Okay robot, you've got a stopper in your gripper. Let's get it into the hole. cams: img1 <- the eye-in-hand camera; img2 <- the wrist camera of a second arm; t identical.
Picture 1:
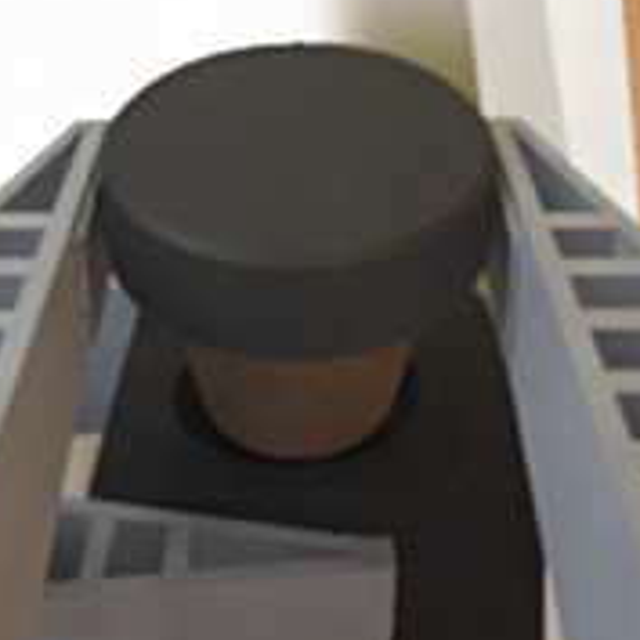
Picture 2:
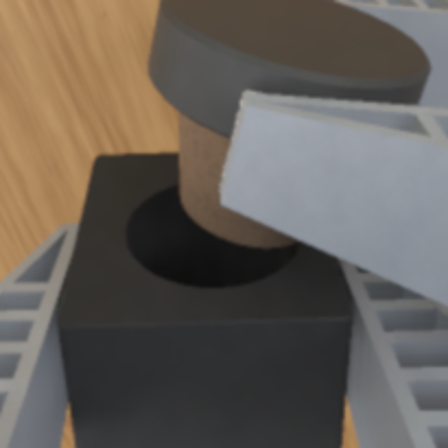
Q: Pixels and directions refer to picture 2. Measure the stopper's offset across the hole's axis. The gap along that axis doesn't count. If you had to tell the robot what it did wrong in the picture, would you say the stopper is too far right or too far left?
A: I'd say it's too far right.

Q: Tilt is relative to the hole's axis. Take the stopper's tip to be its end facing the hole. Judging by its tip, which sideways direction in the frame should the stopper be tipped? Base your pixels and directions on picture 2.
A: Right

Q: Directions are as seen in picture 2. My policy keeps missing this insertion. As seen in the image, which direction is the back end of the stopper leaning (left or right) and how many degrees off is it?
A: Right, 13 degrees

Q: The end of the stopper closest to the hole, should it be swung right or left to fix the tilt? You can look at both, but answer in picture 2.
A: It should be swung right.

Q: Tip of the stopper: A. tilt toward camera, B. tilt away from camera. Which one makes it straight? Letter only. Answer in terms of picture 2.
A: B

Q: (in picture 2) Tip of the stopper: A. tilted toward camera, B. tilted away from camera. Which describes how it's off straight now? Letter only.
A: A
